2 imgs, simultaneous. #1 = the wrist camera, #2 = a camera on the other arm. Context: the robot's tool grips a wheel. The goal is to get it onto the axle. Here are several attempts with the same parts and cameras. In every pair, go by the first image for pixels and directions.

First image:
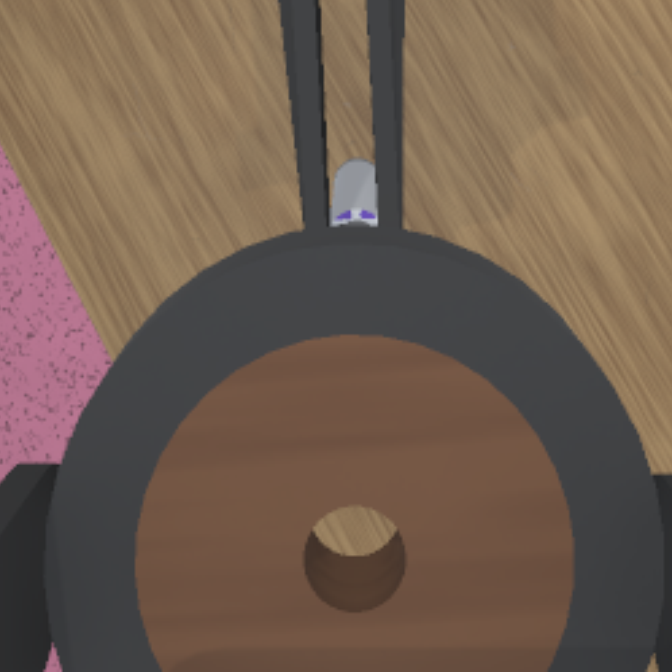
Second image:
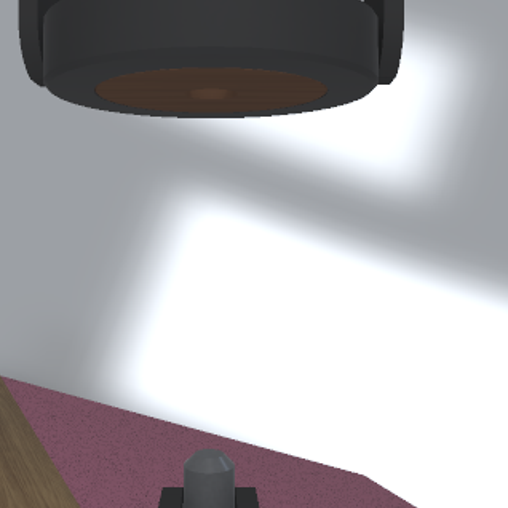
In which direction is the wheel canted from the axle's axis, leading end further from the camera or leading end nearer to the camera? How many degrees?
2° further
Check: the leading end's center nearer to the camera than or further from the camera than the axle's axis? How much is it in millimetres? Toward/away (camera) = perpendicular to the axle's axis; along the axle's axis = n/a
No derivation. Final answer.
2 mm further

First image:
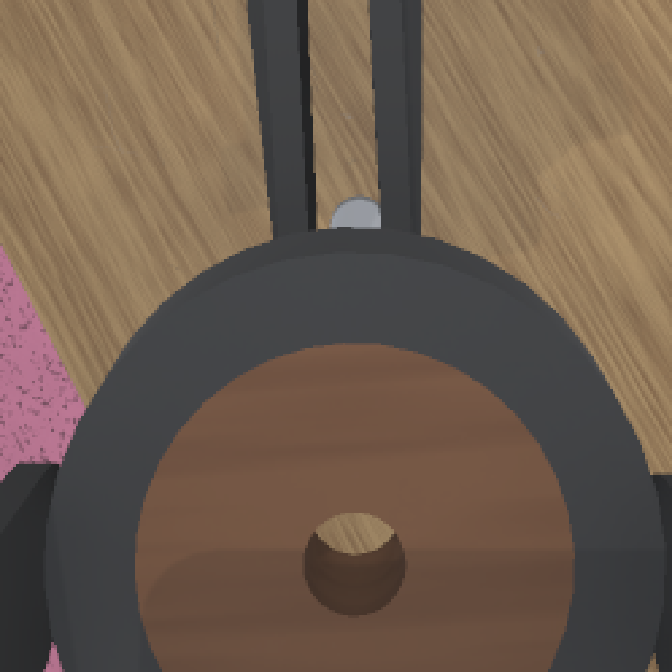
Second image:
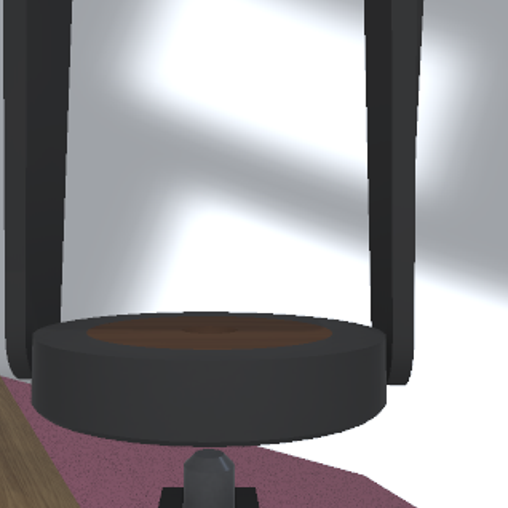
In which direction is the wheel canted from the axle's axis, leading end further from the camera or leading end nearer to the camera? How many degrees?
0°
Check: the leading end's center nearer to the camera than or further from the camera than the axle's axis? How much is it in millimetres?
0 mm

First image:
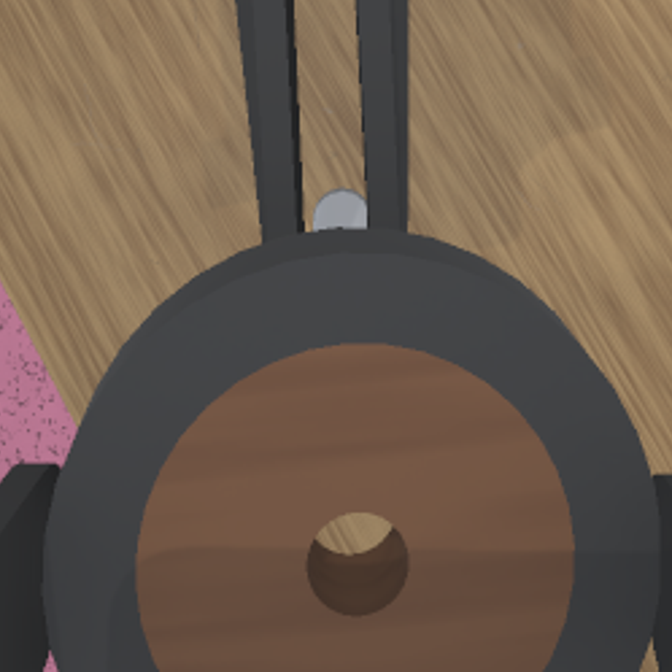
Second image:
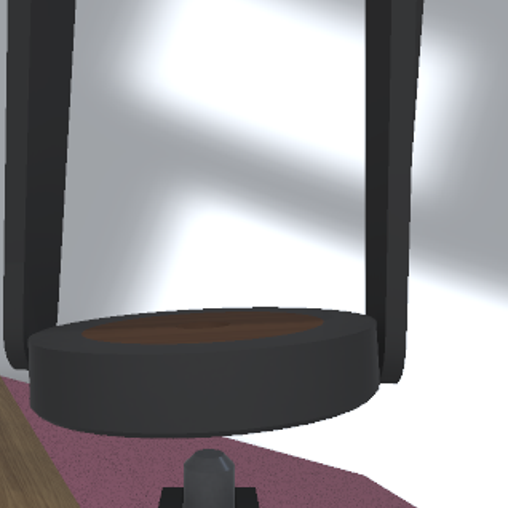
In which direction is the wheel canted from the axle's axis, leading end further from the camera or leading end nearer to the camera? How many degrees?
0°
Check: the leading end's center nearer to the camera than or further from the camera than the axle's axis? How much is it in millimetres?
1 mm further

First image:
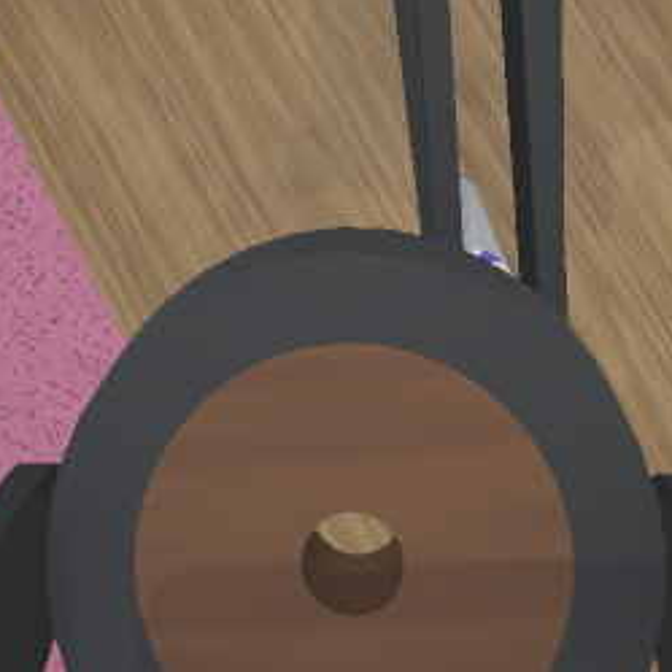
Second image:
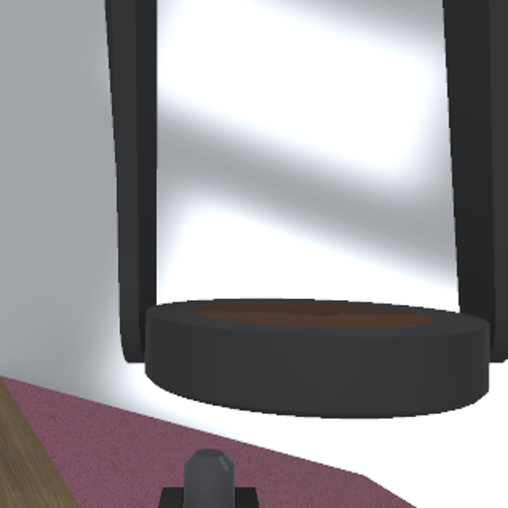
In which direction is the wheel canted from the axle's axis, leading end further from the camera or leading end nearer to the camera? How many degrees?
0°
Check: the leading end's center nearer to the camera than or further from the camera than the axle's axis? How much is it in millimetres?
3 mm further

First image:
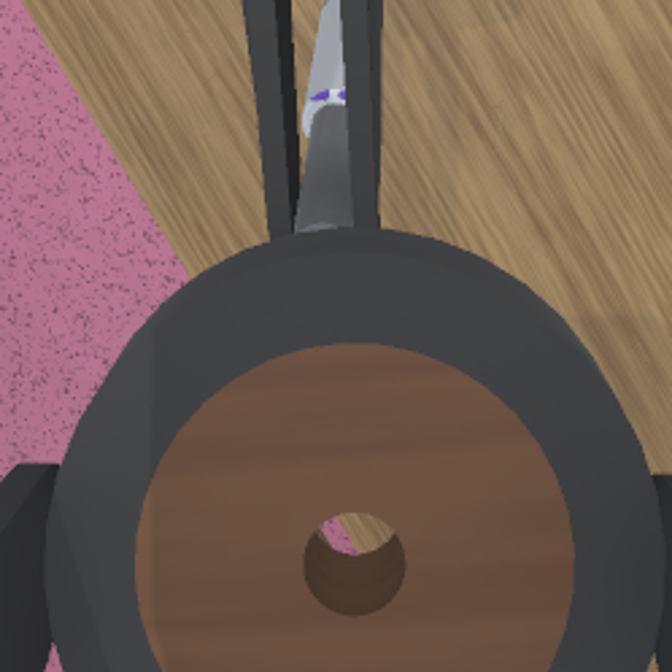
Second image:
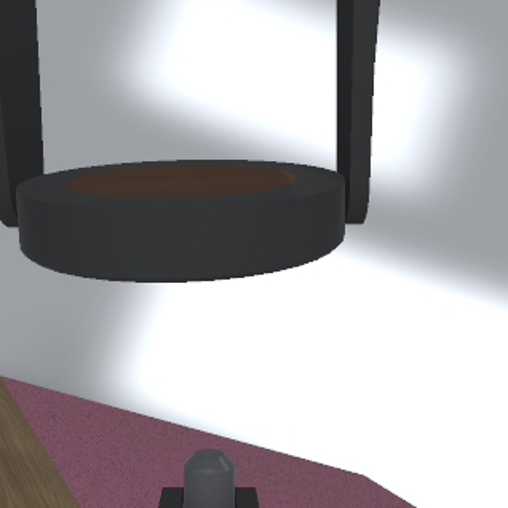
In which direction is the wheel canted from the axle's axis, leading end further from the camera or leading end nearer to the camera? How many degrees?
14° further
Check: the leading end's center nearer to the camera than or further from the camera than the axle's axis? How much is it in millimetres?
7 mm further
